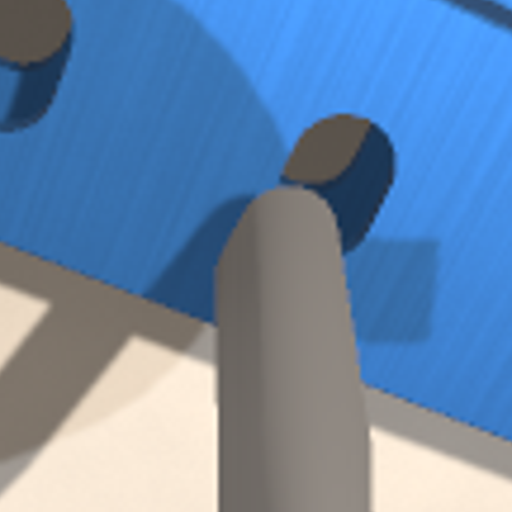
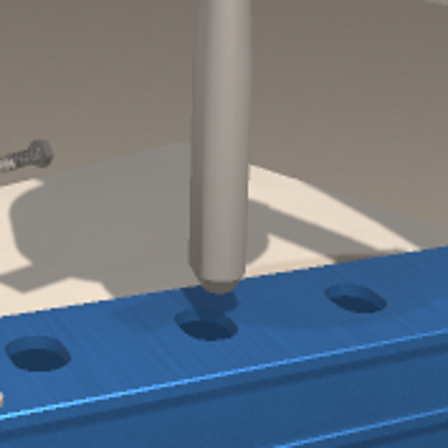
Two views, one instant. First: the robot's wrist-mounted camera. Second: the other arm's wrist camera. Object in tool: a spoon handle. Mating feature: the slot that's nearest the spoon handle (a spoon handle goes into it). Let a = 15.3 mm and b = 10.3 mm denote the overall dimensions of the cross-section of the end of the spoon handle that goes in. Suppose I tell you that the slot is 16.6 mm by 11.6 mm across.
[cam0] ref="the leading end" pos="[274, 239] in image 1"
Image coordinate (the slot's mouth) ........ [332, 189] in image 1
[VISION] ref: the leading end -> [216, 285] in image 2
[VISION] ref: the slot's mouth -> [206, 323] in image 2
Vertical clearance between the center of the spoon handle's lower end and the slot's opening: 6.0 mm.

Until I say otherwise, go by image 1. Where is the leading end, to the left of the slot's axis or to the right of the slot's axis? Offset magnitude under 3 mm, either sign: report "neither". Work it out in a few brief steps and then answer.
Leading end at [274, 239], slot at [332, 189]
Gap along the axis ≈ 6.0 mm
Pushed straight in, it lands at [272, 217]
Its miss has a component of 62.4 px left
Scale that way ≈ 9.26 px/mm
Offset = 62.4 / 9.26 = 6.7 mm
Answer: left

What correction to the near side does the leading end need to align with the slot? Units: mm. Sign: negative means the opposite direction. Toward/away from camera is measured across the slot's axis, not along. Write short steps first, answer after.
Image 1: leading end at [274, 239], slot at [332, 189]
Image 2: leading end at [216, 285], slot at [206, 323]
Let g be the gap along the axis, d the offset away from image 1's camera, and s the offset to the right in image 1
s ≈ -6.7 mm
In image 1 it looks 3.9 mm out along the axis: 0.37 g + 0.93 d + 0.05 s = 3.9
In image 2 it looks 8.3 mm out along the axis: 0.91 g + 0.23 d - 0.35 s = 8.3
Solving: g = 6.0 mm, d = 2.2 mm
Answer: 2.2

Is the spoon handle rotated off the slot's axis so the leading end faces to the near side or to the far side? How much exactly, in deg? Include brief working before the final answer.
If it were straight, the spoon handle would be seen about 23° from end-on
It's seen about 23° from end-on
Its tail end leans 23 - 23 = 0°
Answer: 0°
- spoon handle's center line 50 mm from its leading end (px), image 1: [295, 489]
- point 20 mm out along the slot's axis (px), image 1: [344, 268]
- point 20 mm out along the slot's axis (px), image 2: [208, 234]
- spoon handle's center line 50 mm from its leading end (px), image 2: [222, 55]
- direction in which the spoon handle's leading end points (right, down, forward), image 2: [-0.04, 0.94, 0.34]
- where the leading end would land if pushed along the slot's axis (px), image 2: [215, 310]

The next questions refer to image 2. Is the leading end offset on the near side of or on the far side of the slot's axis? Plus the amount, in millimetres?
far side, 6.8 mm

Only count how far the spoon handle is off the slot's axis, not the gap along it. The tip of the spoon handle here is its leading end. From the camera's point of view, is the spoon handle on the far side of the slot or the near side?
The far side
